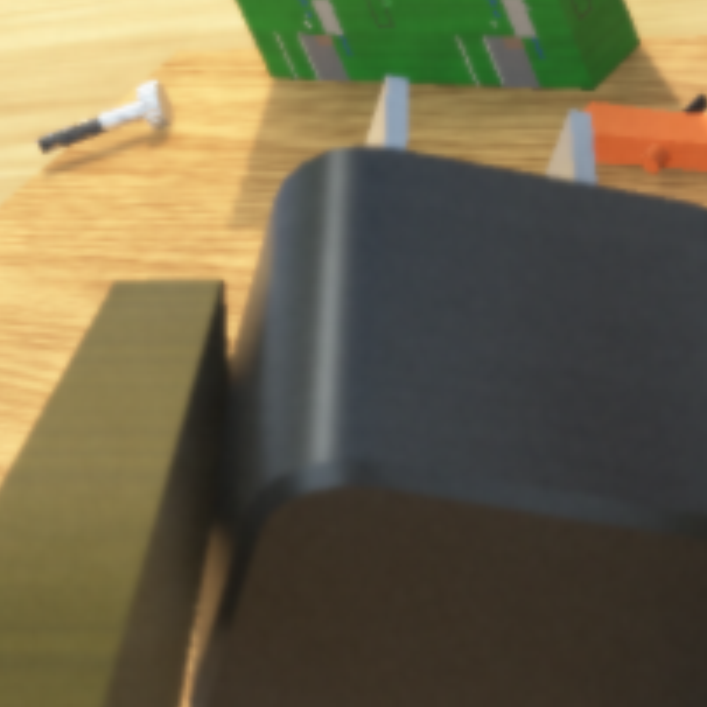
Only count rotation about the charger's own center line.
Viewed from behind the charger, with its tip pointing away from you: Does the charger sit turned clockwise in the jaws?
yes
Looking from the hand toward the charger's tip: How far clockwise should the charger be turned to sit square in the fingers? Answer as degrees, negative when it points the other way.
-14.8
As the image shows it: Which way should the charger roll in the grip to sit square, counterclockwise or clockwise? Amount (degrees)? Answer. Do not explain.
14.8 deg counterclockwise
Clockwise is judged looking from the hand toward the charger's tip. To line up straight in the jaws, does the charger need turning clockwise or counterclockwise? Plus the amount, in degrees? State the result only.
14.8 deg counterclockwise
